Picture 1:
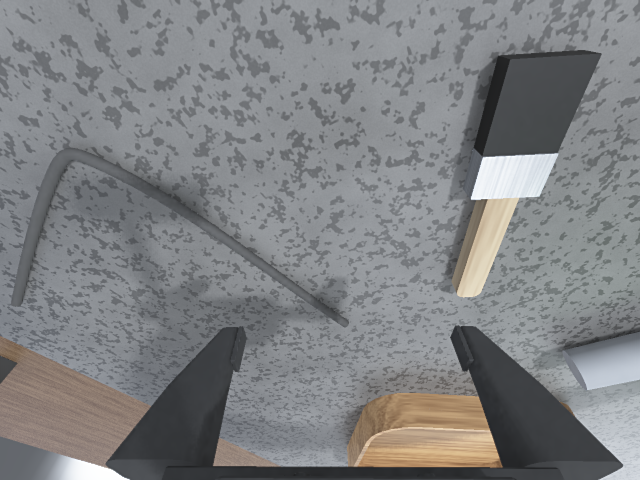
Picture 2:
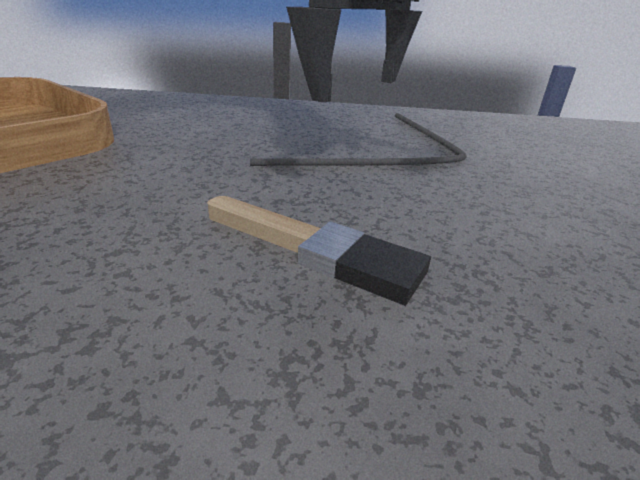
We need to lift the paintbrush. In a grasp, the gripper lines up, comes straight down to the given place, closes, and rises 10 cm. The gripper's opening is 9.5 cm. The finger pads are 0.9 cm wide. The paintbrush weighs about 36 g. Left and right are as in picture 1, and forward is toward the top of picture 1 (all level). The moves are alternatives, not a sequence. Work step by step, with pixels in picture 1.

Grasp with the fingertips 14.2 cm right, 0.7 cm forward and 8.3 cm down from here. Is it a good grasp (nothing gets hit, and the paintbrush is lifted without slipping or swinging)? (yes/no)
Open fingertips: (483, 219) and (630, 217)
Their height above the table: 0.0 cm
Way in: a finger hits the paintbrush at (490, 223).
Answer: no

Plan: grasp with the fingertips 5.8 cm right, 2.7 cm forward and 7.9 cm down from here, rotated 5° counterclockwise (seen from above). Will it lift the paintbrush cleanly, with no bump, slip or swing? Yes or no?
Open fingertips: (358, 200) and (518, 186)
Their height above the table: 0.5 cm
Way in: a finger hits the paintbrush at (525, 196).
Answer: No
